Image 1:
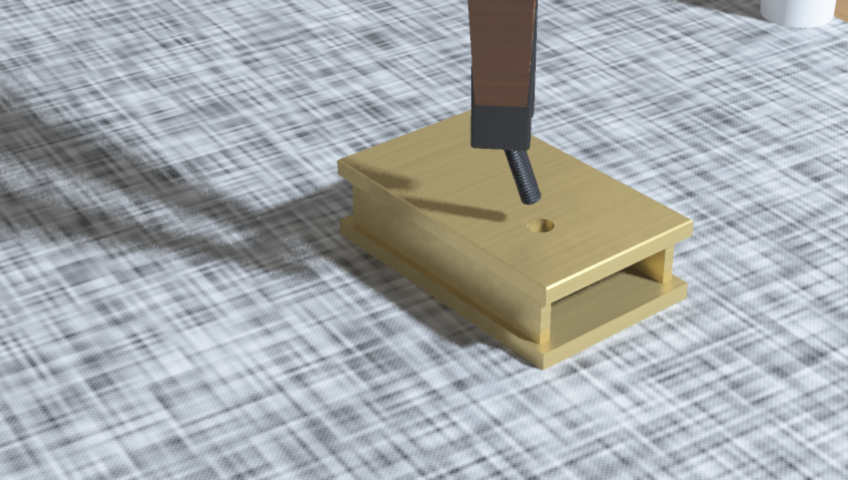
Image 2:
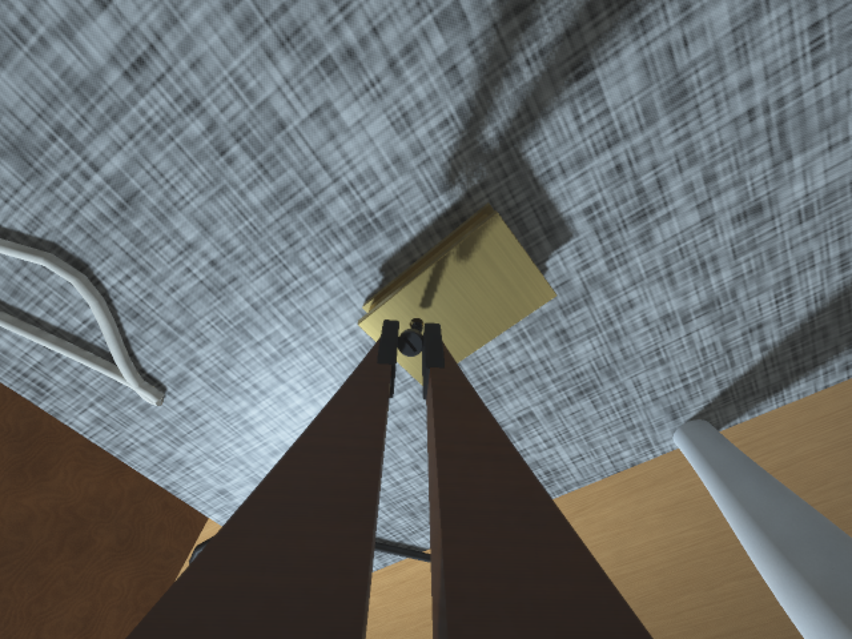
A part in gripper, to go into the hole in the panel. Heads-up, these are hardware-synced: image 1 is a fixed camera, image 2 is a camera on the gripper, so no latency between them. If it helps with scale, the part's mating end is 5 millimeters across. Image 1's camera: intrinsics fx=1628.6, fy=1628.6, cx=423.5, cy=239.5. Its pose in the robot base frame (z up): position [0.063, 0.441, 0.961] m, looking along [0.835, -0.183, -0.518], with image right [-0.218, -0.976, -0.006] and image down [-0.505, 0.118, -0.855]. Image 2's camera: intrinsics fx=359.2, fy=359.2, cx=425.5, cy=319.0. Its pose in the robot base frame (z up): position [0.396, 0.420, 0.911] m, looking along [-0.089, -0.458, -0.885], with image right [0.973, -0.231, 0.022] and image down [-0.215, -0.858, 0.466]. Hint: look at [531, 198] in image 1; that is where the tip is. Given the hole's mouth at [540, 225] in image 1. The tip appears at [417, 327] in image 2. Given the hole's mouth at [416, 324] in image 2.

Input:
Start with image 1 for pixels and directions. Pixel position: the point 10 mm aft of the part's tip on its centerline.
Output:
[519, 164]
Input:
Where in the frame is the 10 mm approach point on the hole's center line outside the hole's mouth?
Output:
[541, 188]
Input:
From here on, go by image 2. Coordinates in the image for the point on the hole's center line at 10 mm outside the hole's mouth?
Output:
[416, 335]
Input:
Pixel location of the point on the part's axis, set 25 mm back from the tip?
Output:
[411, 341]
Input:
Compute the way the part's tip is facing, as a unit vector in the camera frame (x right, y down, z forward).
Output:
[0.06, -0.18, 0.98]
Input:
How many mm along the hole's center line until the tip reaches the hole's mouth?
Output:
7.0 mm
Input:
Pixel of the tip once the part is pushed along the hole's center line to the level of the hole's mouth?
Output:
[417, 319]
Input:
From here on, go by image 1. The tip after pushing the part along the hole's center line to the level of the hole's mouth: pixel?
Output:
[530, 224]
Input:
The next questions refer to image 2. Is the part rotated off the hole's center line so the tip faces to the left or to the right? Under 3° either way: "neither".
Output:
right
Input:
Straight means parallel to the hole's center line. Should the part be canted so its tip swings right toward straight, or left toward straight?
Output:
Left
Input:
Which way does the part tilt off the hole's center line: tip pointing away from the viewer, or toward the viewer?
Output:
away
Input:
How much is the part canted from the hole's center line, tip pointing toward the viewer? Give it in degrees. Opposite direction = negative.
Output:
-17
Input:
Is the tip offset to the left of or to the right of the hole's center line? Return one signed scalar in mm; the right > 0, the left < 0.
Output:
0.4
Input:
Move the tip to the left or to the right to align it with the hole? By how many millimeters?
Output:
left, 0.4 mm
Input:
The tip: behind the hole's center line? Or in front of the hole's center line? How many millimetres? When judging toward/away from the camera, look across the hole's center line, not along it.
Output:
in front, 2.3 mm
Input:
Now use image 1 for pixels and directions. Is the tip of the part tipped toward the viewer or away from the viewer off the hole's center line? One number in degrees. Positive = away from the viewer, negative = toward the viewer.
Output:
6
